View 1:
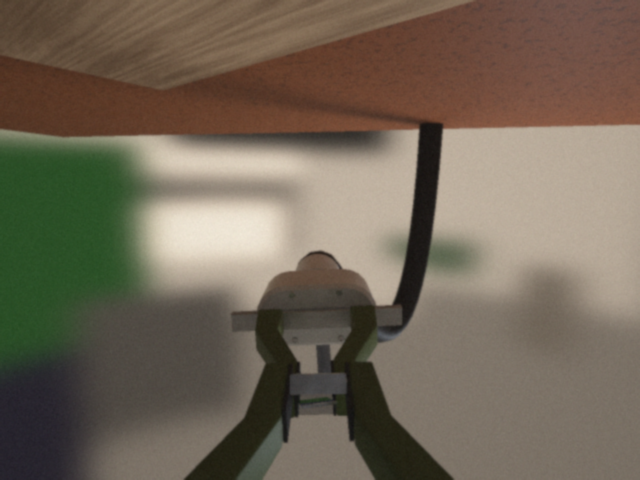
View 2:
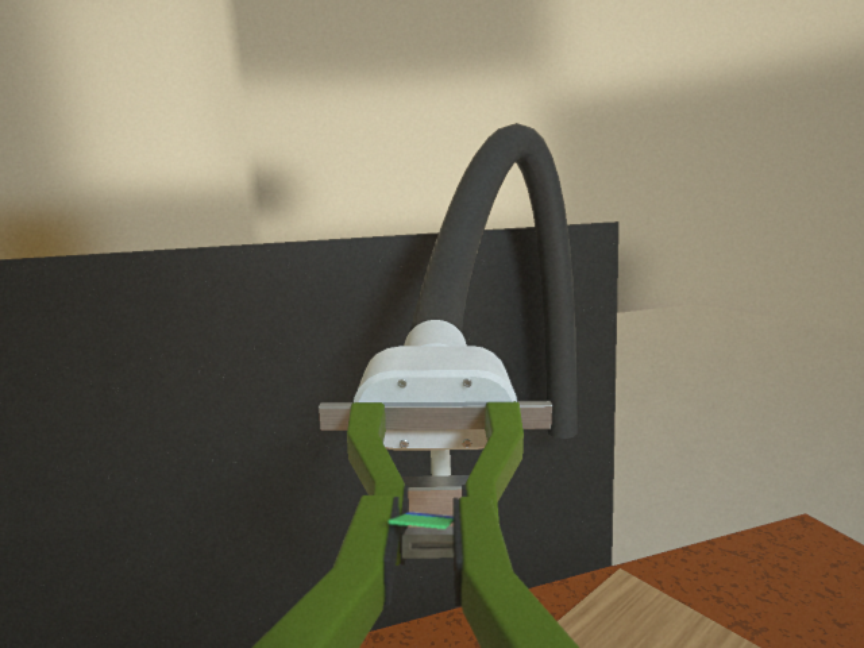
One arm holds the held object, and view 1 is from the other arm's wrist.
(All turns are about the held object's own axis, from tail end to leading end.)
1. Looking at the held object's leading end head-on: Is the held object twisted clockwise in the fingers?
no
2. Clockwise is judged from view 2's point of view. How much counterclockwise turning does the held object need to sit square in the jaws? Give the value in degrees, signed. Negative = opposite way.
+4
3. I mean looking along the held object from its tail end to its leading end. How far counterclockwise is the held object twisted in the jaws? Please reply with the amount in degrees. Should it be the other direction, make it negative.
-4
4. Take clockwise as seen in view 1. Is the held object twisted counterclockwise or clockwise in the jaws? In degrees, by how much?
counterclockwise, 4°
